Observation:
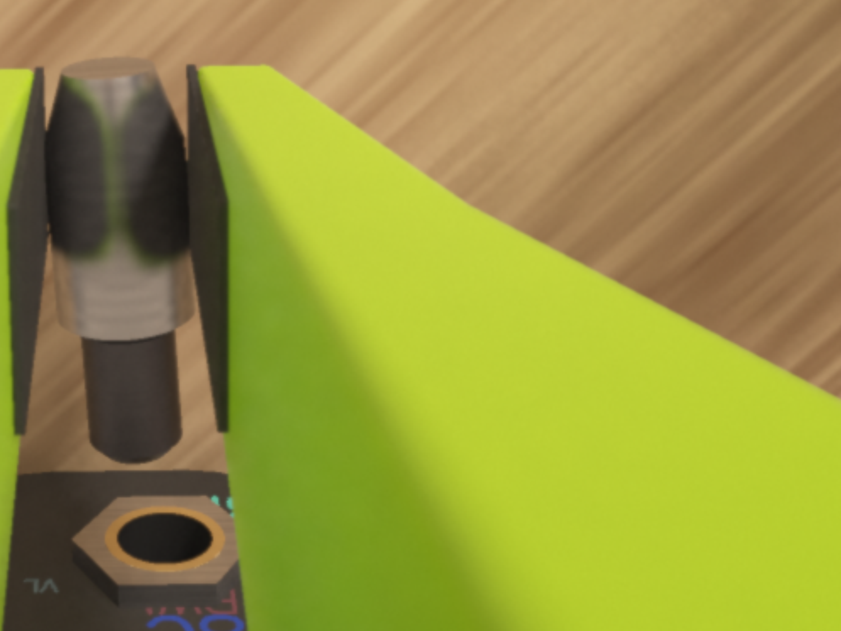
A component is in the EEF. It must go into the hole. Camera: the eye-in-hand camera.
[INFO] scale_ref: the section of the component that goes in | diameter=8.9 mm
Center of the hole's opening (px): (164, 537)
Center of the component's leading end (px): (136, 448)
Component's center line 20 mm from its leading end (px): (121, 250)
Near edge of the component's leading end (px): (136, 464)
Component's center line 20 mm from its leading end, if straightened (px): (134, 250)
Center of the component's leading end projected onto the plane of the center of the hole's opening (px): (138, 543)

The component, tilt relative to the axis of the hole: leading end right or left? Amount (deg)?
3° right

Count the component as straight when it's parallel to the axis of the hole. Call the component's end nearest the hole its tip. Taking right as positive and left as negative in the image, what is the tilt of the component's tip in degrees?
3°

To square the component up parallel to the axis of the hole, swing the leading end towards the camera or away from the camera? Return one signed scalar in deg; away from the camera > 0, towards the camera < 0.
0

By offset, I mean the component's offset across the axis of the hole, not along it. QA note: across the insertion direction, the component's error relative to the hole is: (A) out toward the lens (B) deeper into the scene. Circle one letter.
A

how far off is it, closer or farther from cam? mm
closer, 1.0 mm

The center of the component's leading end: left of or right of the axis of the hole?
Left

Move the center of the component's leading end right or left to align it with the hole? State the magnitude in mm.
2.6 mm right
